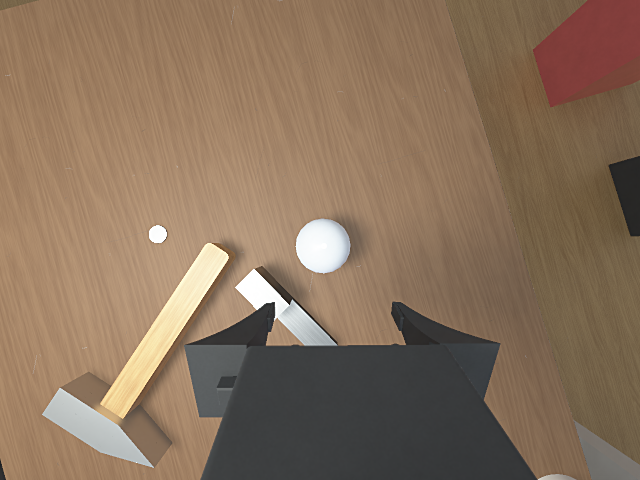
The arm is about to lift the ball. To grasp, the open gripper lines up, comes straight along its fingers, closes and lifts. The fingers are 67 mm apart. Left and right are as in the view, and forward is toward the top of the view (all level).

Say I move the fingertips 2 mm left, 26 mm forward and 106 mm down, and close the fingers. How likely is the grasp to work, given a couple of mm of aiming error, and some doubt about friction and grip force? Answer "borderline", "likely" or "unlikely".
borderline
